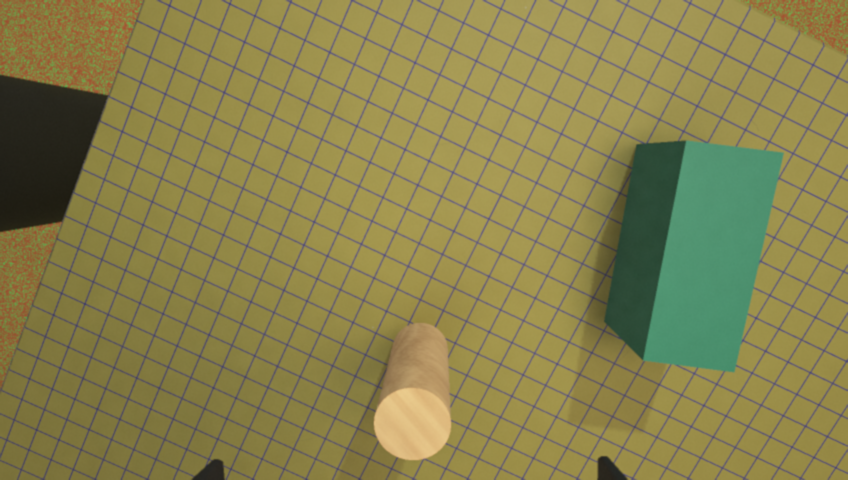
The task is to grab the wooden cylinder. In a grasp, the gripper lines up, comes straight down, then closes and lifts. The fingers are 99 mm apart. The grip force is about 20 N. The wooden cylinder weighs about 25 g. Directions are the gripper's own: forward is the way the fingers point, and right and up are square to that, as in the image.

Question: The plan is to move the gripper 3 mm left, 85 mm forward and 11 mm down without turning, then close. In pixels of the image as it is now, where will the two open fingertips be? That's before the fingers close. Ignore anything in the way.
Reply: [297, 383] and [530, 380]

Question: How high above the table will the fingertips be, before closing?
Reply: 34 mm

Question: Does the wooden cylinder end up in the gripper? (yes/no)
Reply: yes

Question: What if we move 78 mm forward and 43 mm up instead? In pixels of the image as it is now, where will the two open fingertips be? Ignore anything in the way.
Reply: [292, 260] and [542, 255]
